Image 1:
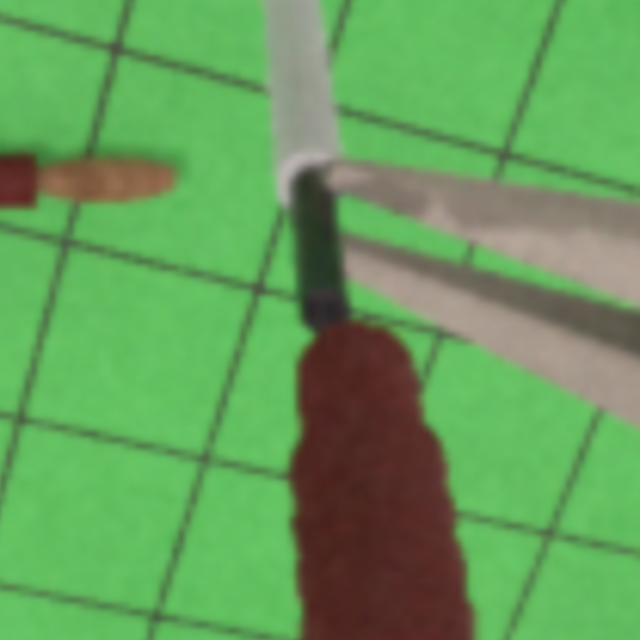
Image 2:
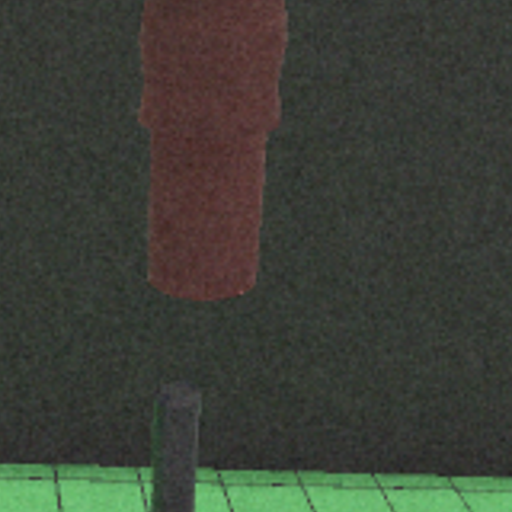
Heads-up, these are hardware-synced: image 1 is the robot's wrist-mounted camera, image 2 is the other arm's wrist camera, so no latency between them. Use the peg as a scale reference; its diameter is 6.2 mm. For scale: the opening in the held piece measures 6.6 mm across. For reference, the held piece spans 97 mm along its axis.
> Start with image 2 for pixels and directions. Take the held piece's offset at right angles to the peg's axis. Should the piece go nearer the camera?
No

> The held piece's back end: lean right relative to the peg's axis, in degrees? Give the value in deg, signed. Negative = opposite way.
0
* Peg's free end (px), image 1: (324, 315)
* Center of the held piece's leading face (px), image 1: (355, 373)
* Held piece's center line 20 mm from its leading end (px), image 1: (368, 475)
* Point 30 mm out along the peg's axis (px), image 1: (339, 456)
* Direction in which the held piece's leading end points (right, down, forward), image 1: [-0.06, -0.58, 0.82]
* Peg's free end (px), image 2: (176, 390)
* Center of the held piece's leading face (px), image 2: (201, 280)
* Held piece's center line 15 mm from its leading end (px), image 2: (207, 158)
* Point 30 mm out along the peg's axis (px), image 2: (184, 164)
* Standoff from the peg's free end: 16.1 mm
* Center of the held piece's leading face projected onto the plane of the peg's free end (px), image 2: (196, 395)
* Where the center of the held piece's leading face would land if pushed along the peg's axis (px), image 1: (346, 302)
